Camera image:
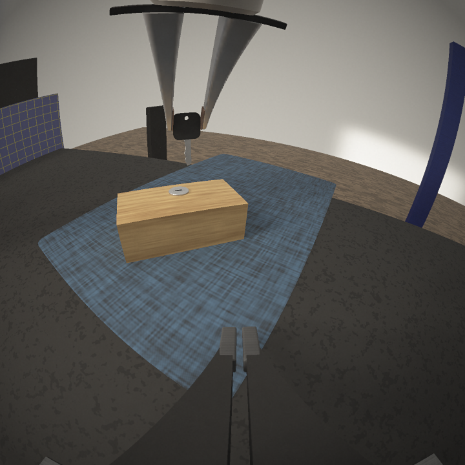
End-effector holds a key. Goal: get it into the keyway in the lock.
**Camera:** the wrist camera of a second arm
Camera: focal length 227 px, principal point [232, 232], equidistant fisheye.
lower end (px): [188, 165]
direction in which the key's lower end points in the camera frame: [-0.03, 0.81, 0.58]
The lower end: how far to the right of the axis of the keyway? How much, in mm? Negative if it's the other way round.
+10
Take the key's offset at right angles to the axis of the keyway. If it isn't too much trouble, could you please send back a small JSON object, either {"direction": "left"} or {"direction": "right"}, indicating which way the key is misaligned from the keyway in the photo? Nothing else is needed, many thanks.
{"direction": "right"}
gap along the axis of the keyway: 27 mm
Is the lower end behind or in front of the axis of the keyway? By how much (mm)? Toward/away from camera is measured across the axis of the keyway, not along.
Unclear from this view: somewhere between 8 mm in front and 4 mm behind. A closer look or another angle would help.
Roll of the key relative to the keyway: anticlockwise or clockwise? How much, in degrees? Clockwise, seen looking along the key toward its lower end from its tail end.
Unclear from this view: somewhere between 61° clockwise and 7° anticlockwise. I'd look again from closer, or from another side.
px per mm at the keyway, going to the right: 0.9
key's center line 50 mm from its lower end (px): [186, 116]
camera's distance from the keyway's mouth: 24.3 cm
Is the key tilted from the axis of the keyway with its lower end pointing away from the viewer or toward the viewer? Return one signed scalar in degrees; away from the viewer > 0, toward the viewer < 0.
+1
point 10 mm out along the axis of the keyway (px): [178, 181]
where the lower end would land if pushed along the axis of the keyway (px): [188, 189]
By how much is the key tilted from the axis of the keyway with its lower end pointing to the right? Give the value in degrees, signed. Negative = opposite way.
+2
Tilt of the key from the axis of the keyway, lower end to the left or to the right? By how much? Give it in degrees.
right, 2°
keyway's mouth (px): [178, 190]
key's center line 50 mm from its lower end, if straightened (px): [188, 116]
